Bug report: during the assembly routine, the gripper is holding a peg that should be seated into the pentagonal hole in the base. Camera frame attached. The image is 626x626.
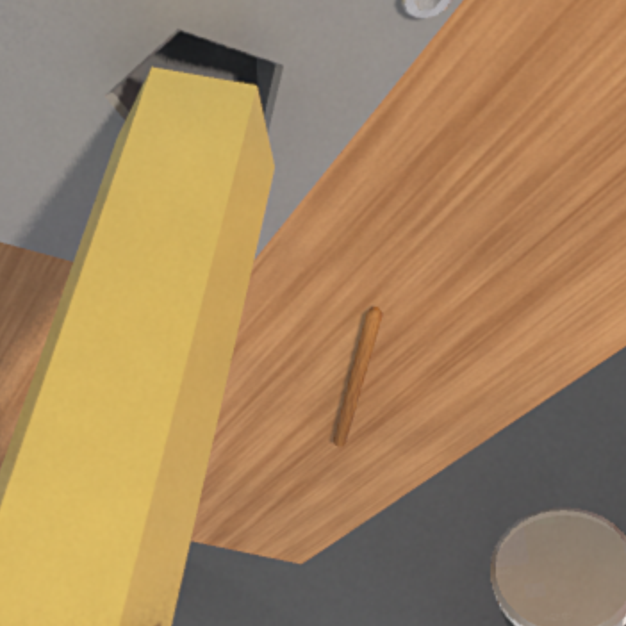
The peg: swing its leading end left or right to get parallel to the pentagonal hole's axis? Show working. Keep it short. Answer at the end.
Leading end at [197, 132]
50 mm back along its center line: [119, 400]
If it were straight, that would be at [193, 423]
The difference has a component of 74.0 px left
At about 8.01 px/mm, that's 74.0 / 8.01 = 9.2 mm
Its tail end leans asin(9.2 / 50) = 11° that way, so its leading end points right
Answer: Left
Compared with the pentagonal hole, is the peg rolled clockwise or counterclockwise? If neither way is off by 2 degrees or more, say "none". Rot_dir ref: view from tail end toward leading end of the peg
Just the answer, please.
Counterclockwise
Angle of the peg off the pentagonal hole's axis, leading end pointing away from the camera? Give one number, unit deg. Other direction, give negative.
4
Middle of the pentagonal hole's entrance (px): [198, 102]
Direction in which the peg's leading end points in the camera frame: [0.24, -0.80, 0.55]
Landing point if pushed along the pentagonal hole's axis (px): [198, 102]
